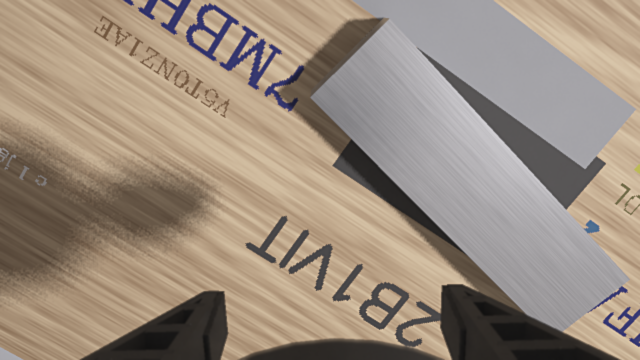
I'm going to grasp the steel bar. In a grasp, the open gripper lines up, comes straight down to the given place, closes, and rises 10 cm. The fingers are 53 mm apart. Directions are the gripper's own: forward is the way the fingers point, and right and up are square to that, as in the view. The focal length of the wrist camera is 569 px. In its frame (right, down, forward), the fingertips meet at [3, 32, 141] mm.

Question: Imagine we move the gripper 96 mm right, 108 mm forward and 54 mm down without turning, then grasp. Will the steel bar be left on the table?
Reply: Yes

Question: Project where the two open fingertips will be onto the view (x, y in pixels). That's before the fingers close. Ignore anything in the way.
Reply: [484, 289] and [602, 286]

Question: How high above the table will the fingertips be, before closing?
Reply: 7 mm

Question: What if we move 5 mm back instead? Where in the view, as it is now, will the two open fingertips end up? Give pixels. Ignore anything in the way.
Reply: [223, 322] and [444, 316]

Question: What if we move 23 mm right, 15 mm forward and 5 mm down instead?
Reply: [321, 295] and [514, 290]
